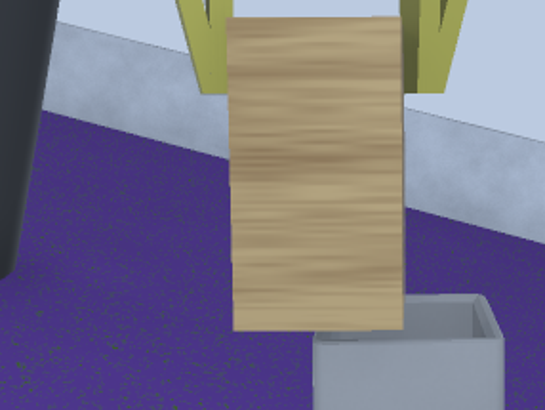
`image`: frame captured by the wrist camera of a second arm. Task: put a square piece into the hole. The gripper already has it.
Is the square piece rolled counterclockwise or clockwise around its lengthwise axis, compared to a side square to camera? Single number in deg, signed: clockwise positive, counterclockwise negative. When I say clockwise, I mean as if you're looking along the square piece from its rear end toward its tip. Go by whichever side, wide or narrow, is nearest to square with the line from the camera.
+7

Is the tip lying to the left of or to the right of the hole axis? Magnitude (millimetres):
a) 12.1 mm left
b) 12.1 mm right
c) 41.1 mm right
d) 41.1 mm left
a

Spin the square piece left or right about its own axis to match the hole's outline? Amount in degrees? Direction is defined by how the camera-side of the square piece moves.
1 degree right

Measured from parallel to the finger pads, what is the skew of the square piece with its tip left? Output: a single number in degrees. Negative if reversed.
0

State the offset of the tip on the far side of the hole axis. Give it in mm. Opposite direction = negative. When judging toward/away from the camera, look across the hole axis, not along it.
-7.9

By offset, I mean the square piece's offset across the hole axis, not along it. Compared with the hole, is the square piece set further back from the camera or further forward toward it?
Further forward

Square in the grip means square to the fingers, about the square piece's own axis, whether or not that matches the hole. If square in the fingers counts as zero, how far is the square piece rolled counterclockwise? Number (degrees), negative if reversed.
-18

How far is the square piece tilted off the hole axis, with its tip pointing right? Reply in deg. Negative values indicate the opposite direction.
0
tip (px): (327, 308)
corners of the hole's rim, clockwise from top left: (339, 297), (472, 296), (487, 335), (328, 337)
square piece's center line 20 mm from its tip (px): (325, 173)
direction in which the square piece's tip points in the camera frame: [0.00, 1.00, 0.09]
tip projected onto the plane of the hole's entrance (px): (327, 330)
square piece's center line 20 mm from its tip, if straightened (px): (325, 173)
